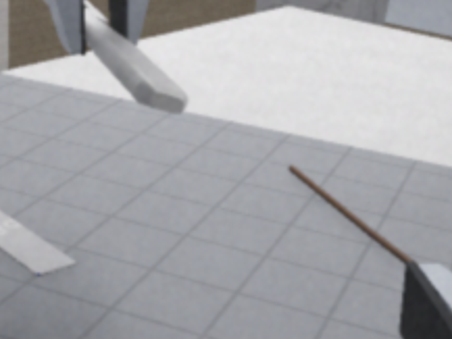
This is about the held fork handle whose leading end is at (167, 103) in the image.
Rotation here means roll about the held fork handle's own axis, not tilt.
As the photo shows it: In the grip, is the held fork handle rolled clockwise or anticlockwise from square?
Clockwise
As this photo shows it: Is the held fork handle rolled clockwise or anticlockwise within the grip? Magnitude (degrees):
23.2° clockwise
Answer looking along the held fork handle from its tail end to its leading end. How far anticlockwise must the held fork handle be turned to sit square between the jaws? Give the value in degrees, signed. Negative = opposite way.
-23.2
